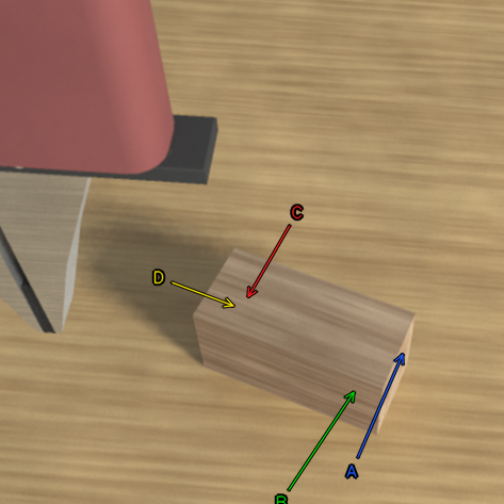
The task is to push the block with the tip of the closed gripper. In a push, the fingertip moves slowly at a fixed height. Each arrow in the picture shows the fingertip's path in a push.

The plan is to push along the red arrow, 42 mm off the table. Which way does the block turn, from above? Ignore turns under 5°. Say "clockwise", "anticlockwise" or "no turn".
anticlockwise

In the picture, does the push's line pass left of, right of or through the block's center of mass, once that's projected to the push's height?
Left of it

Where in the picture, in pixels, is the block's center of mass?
(305, 341)

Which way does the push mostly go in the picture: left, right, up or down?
down
